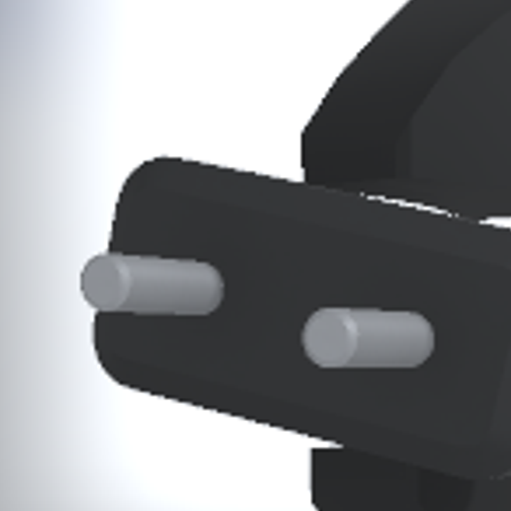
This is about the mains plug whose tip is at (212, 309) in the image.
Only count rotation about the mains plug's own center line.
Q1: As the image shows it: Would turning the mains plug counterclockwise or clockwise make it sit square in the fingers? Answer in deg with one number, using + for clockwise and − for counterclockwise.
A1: -15
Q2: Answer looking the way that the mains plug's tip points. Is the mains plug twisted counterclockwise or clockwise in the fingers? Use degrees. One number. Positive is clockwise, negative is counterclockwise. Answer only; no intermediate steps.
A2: -15
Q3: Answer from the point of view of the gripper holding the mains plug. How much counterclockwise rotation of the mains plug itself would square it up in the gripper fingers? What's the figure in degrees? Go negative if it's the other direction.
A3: -15
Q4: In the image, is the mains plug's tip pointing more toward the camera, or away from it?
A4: Toward
